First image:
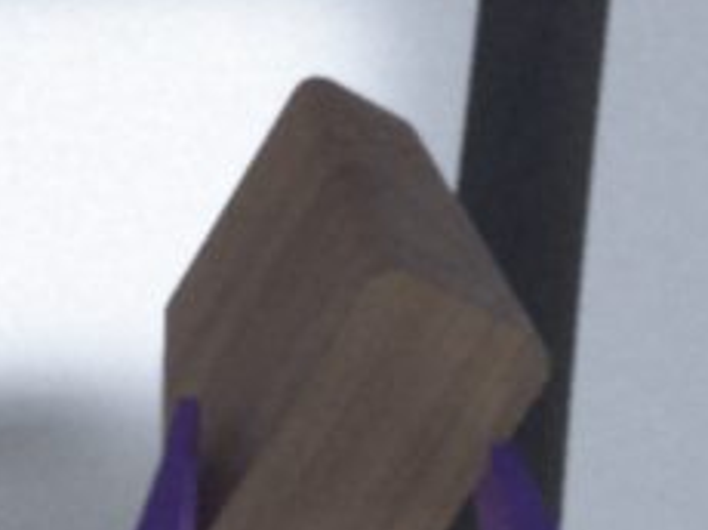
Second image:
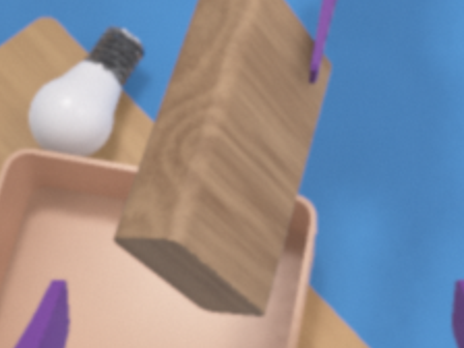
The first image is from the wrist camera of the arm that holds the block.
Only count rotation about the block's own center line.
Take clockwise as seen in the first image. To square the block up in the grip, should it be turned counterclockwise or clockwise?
counterclockwise
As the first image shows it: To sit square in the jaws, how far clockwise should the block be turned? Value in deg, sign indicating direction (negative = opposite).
-30
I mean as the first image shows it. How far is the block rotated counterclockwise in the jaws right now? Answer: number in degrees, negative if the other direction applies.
-30
